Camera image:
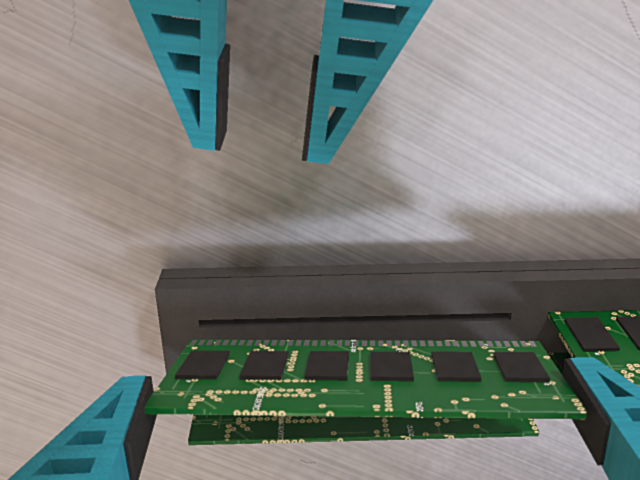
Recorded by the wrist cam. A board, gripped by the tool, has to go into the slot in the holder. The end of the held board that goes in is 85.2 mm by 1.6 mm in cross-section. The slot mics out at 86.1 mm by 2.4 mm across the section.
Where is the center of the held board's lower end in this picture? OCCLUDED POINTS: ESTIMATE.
(361, 343)

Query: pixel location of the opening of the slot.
(355, 320)

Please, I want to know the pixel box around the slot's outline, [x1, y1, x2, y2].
[202, 312, 507, 327]

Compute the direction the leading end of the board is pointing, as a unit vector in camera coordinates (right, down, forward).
[0.07, -0.21, 0.97]

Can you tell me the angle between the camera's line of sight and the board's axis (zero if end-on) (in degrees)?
20.9 degrees

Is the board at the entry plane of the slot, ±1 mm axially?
No

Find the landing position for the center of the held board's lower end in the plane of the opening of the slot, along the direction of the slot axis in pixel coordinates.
(356, 301)

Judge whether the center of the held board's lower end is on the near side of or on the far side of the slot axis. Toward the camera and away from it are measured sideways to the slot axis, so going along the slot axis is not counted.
Near side

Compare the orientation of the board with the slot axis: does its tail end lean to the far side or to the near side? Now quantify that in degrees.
Near side, 14.2 degrees

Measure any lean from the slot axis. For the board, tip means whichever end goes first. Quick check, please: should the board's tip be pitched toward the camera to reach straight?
Yes

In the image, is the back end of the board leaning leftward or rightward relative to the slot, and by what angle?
Leftward, 3.3°

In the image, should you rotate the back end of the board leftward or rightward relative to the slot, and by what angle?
Rightward, 3.3°

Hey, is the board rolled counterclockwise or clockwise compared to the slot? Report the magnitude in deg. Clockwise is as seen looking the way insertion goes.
Counterclockwise, 0.8 degrees
